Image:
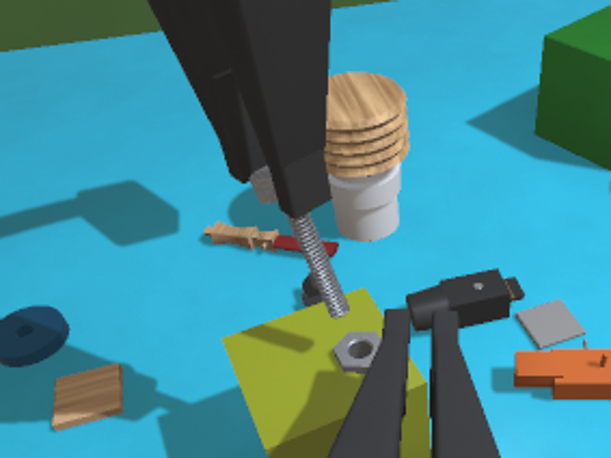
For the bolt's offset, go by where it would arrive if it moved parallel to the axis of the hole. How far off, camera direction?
2.0 mm too far from the camera.

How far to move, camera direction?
2.0 mm toward the camera.

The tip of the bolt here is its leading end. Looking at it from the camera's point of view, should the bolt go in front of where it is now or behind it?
front

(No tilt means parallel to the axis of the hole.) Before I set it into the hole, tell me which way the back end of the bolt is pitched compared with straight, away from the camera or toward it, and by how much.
Away from the camera by 19°

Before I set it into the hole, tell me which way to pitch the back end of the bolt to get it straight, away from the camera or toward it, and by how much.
Toward the camera by 19°

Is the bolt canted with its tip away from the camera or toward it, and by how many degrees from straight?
Tip toward the camera, 19°

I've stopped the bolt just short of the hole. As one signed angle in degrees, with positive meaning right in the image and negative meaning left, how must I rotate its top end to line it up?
11°

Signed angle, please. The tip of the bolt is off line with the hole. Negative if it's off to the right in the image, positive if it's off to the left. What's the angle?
-11°

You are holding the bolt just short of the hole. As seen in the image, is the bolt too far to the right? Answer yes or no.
No
